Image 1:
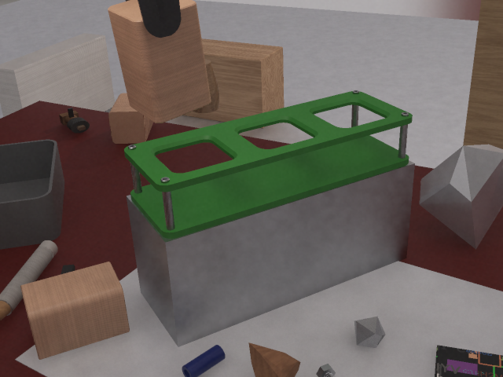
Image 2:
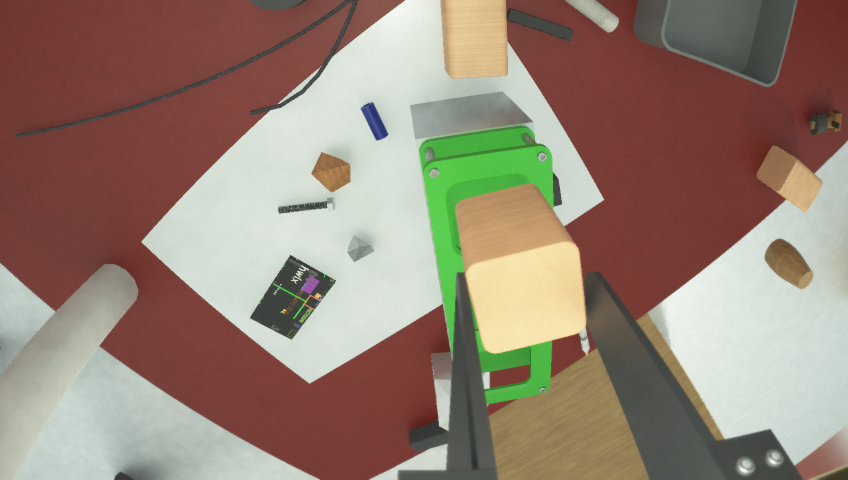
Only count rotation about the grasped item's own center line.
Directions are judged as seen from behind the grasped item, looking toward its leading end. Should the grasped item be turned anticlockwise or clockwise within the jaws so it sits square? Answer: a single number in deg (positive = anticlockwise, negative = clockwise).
-15
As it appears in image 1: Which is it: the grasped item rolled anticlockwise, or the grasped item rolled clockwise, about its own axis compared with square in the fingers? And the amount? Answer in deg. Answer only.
anticlockwise, 15°
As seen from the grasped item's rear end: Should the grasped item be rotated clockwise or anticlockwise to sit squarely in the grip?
clockwise
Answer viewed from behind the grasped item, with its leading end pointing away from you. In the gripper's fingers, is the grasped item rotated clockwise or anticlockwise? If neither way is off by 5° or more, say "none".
anticlockwise
